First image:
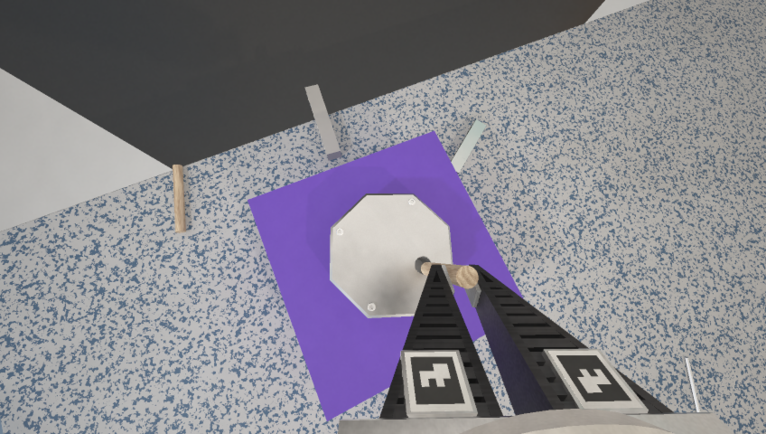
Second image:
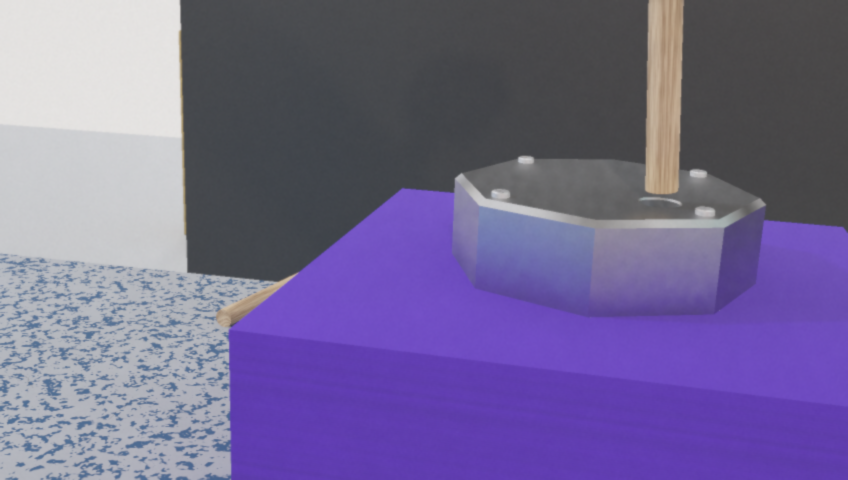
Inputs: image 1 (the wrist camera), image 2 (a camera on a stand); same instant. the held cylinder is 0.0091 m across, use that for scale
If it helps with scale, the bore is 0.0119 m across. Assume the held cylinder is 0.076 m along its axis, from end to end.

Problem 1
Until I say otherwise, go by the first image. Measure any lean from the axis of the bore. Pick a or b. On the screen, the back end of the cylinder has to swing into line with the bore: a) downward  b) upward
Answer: b

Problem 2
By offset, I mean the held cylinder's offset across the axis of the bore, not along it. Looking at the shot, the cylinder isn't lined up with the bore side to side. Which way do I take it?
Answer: Left

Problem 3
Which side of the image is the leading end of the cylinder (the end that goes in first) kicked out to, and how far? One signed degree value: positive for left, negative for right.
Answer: -3°

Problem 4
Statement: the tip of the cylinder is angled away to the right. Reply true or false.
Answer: true

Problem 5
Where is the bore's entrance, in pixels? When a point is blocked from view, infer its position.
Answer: [423, 265]

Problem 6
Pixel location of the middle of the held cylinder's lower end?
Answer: [427, 268]

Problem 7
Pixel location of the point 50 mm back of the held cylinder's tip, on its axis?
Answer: [448, 273]

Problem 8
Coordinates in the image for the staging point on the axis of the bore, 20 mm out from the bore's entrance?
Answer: [431, 263]

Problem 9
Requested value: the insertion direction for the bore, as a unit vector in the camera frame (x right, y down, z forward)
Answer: [-0.09, 0.23, 0.97]

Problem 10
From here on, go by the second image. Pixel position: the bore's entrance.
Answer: [659, 202]

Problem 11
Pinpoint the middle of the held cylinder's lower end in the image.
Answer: [661, 189]

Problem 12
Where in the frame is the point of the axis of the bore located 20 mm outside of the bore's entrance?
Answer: [666, 133]

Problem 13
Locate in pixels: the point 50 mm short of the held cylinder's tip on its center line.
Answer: [665, 10]

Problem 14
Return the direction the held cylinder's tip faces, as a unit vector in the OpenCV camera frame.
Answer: [0.05, 0.95, 0.29]

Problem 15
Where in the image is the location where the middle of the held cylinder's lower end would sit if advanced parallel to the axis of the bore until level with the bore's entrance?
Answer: [660, 204]

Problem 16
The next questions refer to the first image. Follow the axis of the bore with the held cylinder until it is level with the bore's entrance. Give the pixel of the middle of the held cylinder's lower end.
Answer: [425, 269]

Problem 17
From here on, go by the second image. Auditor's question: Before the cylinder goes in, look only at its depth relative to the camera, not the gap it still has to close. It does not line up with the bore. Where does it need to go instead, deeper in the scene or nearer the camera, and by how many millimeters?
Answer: Deeper in the scene, 3.1 mm
